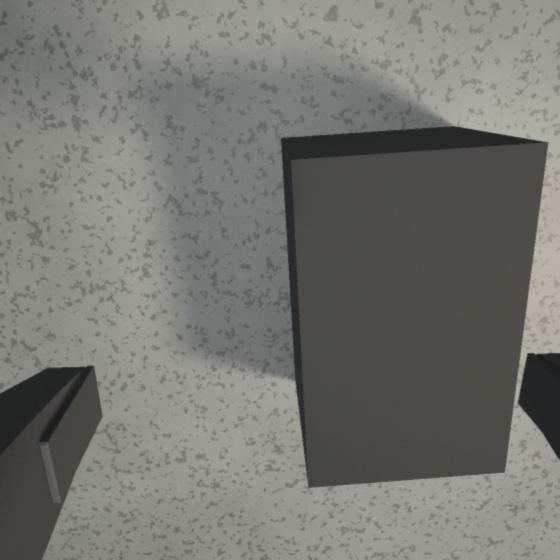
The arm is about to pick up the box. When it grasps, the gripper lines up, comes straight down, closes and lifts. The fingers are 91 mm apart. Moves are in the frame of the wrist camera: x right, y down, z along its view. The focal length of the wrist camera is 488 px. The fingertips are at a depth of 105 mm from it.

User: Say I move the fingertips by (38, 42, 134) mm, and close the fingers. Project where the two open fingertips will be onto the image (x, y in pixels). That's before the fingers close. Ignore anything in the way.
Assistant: (279, 414) and (464, 408)

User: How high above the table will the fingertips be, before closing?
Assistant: 46 mm

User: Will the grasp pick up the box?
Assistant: No.
